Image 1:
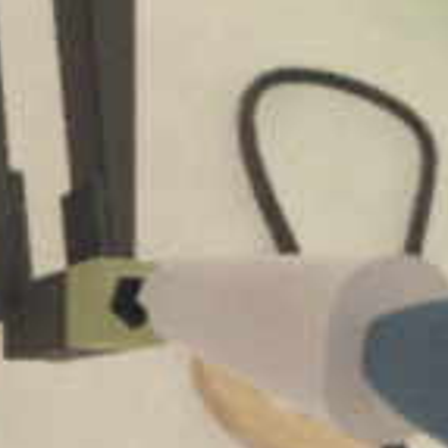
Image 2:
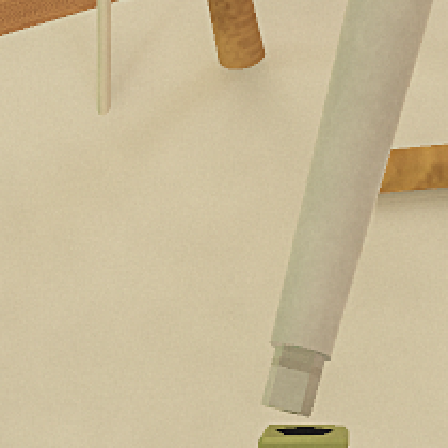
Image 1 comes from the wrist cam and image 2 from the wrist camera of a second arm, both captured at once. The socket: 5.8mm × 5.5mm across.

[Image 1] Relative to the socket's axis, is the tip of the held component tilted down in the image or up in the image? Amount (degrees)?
7.8° up

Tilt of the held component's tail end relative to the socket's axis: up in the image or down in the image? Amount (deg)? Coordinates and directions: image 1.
7.8° down

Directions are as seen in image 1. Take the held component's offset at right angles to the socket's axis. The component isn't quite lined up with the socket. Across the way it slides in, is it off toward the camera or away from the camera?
away

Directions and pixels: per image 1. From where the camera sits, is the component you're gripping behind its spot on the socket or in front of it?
Behind

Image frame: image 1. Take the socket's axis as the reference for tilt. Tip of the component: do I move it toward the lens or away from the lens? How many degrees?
Toward the lens, 16.3°

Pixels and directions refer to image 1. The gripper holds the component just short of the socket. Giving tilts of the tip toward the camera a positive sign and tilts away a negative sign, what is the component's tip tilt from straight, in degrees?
-16.3°
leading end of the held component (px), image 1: (160, 294)
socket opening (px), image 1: (134, 301)
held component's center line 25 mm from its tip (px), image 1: (250, 316)
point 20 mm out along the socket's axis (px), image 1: (249, 274)
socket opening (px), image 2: (304, 431)
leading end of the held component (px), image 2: (285, 410)
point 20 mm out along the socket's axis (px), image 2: (305, 221)
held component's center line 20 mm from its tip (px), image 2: (336, 211)
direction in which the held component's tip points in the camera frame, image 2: [-0.24, 0.96, -0.13]
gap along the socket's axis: 2 mm
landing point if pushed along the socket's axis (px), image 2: (285, 431)
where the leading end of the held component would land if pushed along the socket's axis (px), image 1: (150, 296)

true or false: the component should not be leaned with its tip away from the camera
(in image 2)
false

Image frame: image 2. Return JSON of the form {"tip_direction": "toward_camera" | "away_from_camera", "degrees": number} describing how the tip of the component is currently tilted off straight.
{"tip_direction": "toward_camera", "degrees": 11.2}

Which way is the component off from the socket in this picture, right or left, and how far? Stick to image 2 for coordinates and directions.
Left, 2 mm

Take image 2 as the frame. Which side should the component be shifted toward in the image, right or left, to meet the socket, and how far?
Right, 2 mm
